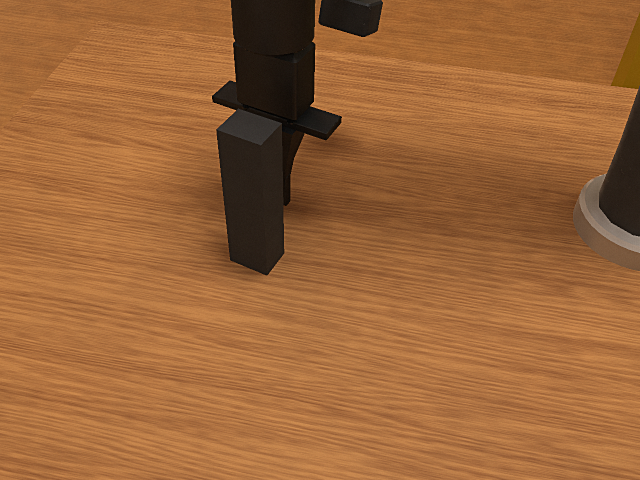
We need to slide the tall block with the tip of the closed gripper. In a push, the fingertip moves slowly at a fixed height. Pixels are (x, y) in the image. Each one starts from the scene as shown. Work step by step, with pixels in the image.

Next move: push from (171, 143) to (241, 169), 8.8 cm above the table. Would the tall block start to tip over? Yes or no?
Center of mass: (253, 197)
The push is 8.8 cm up, and the edge of the base is 1.7 cm past the center of mass.
Tipping takes table friction over about 0.2, and most tables have more.
Answer: Yes

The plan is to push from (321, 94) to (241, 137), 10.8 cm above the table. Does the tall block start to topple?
Center of mass: (253, 197)
The push is 10.8 cm up, and the edge of the base is 1.4 cm past the center of mass.
Tipping takes table friction over about 0.1, and most tables have more.
Answer: Yes
